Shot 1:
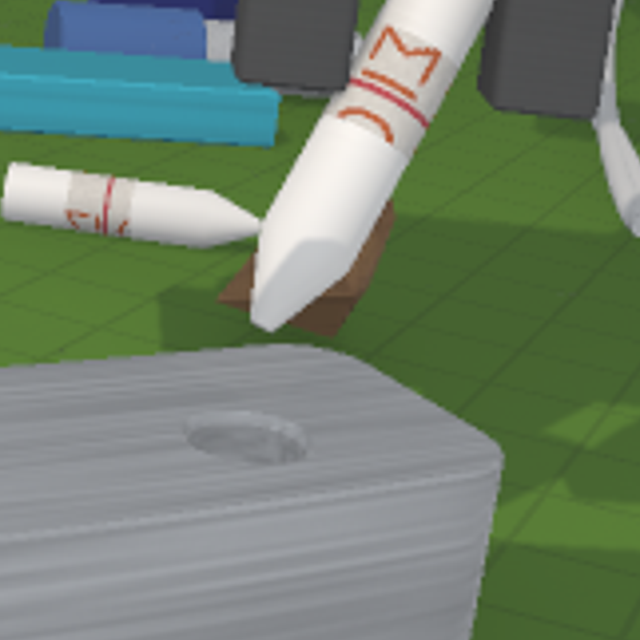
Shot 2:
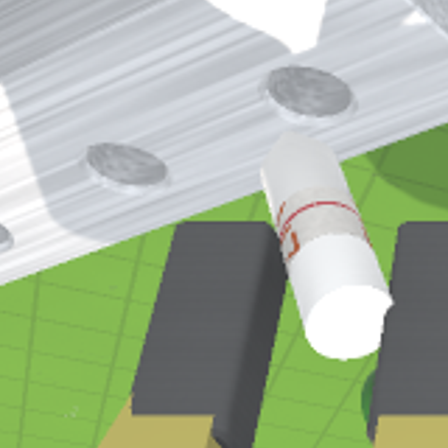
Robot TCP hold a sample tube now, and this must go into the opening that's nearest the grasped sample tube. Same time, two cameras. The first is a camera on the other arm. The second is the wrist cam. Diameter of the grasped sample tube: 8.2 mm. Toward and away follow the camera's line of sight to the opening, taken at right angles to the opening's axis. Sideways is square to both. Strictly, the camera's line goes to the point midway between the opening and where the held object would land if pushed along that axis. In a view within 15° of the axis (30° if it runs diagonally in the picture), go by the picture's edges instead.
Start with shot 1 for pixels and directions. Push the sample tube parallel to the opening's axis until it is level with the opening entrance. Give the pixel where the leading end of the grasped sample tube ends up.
(247, 422)

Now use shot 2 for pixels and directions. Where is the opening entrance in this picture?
(308, 97)

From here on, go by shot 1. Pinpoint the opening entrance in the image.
(248, 436)

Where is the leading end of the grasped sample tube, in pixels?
(260, 326)

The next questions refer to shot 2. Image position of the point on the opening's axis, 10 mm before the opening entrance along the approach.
(293, 166)

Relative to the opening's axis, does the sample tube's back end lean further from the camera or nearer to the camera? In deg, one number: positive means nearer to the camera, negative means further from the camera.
29

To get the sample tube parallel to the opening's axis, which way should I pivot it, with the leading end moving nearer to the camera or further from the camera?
Nearer

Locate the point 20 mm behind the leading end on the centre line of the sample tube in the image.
(321, 231)

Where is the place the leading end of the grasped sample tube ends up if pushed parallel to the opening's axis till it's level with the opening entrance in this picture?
(302, 80)

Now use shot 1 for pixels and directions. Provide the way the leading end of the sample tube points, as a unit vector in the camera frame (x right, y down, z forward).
[-0.49, 0.85, -0.20]

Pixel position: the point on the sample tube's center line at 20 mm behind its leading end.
(376, 119)

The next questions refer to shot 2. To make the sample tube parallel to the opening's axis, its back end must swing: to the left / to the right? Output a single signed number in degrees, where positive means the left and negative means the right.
14

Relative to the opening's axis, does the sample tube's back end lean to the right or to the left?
Right

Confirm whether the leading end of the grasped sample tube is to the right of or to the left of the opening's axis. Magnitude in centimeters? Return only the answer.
0.10 cm left

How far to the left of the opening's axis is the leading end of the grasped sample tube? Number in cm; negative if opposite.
0.10

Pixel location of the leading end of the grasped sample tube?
(289, 138)

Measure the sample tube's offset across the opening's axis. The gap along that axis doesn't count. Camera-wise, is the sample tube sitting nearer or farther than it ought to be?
nearer

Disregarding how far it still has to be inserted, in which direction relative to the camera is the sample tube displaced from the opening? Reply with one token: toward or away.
toward
